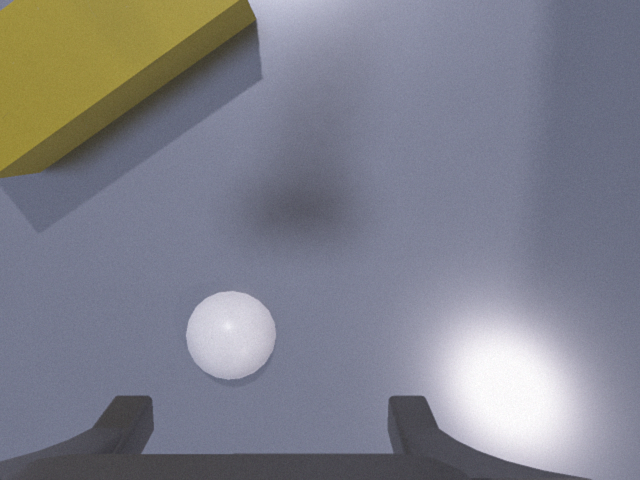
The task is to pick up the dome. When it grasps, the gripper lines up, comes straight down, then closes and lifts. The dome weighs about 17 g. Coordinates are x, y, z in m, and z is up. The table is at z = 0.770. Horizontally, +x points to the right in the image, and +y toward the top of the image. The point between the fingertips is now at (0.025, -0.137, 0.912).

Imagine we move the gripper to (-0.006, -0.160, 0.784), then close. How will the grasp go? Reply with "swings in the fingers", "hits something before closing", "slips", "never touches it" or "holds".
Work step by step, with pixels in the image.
Open fingertips: (170, 322) and (288, 322)
Their height above the table: 0.014 m
Way in: clear.
The fingers overlap it by 0.008 m from their tips.
They meet a corner or a slope.
That's too steep for friction to hold.
Answer: slips

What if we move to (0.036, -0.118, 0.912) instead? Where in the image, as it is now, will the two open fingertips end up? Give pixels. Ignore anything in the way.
(192, 344) and (432, 345)
